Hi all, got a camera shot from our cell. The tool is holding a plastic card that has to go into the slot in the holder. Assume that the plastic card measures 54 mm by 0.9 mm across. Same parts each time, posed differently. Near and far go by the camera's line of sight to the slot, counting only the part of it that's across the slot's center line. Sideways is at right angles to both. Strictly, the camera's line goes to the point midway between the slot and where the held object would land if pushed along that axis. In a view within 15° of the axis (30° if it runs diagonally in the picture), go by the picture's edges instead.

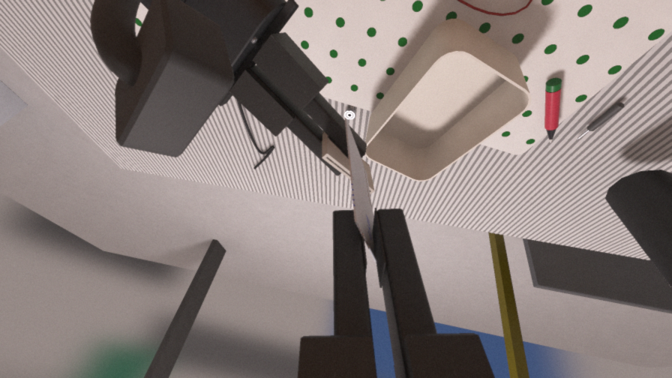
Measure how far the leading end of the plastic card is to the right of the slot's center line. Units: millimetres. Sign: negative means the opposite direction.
8
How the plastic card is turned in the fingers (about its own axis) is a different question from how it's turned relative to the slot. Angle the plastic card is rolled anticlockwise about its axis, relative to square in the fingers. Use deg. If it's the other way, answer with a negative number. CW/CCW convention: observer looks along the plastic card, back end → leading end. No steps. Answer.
18.1
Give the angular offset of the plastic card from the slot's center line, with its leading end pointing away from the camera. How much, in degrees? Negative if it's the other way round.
-2.7
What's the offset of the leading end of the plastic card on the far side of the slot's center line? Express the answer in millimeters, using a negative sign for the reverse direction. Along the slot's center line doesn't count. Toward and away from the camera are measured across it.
-33
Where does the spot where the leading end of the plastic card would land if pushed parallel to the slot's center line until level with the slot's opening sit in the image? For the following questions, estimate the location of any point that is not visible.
(355, 140)
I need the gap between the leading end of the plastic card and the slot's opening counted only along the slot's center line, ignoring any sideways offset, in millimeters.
10

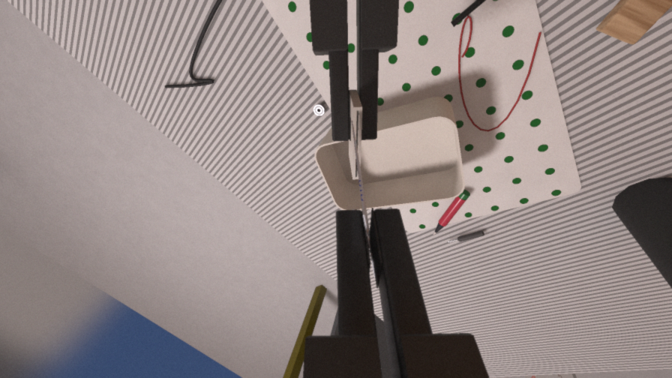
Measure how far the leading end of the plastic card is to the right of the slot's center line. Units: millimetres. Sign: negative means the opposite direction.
-1
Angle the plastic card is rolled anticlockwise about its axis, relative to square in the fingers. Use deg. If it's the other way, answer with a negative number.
9.4
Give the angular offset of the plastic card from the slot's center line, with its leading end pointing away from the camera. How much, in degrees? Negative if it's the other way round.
-4.4
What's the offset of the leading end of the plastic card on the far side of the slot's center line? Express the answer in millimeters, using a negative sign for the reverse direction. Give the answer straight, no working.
4
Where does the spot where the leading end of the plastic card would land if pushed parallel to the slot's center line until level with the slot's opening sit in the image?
(356, 151)
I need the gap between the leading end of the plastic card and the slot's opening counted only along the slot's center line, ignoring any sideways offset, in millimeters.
3

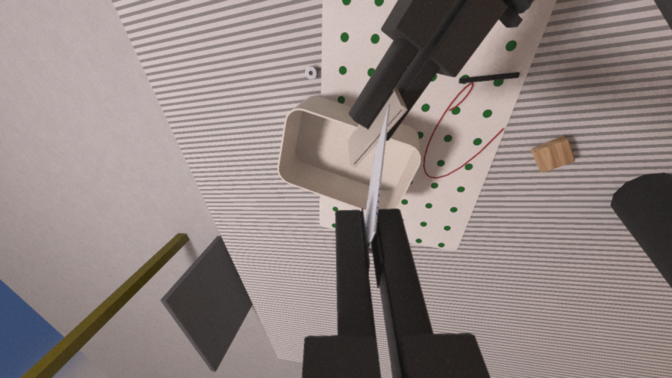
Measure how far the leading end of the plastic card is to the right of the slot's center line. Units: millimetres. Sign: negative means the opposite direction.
3
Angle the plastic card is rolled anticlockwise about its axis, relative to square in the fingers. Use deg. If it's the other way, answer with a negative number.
-4.7
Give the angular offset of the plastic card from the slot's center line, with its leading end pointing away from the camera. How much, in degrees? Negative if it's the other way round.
-9.5
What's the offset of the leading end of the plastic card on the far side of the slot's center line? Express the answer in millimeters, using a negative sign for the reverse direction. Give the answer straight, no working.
-8
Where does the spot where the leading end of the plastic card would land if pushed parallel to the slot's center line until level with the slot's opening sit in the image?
(378, 129)
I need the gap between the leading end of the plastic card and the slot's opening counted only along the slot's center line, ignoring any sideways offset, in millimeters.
10

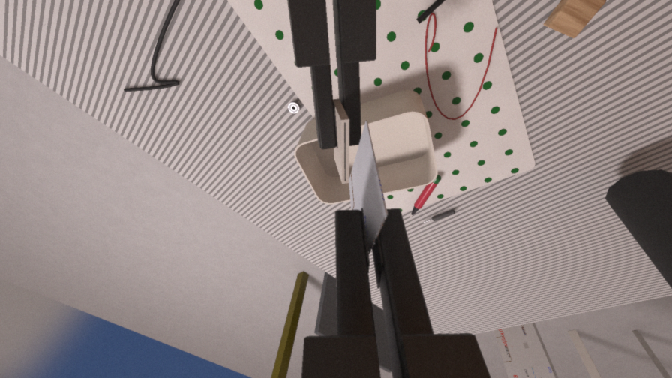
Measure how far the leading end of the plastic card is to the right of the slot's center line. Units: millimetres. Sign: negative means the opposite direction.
9
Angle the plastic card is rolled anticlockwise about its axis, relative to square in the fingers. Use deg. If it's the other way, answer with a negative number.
-11.9
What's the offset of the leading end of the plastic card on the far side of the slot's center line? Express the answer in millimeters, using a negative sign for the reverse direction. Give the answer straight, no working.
-5
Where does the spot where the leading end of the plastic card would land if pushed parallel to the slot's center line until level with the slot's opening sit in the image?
(353, 145)
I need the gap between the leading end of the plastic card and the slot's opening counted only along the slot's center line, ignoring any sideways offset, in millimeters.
11

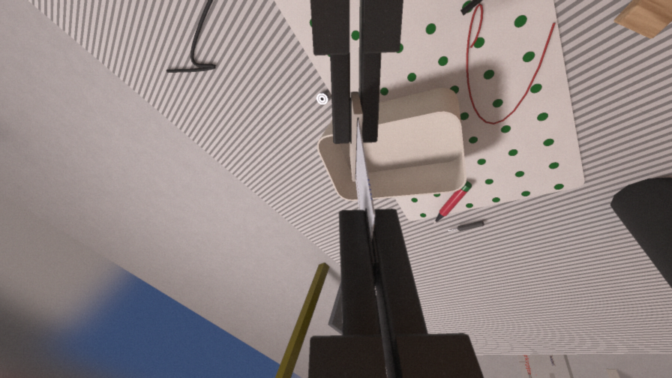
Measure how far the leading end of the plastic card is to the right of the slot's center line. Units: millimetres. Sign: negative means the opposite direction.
0
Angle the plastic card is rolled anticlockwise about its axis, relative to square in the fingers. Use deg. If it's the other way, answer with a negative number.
0.0
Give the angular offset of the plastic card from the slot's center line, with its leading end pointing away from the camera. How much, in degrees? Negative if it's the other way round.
0.0
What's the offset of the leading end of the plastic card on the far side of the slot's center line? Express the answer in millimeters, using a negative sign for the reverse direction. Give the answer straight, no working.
0
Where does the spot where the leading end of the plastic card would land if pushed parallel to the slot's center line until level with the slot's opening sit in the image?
(357, 151)
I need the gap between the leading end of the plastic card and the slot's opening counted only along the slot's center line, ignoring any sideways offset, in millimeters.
2
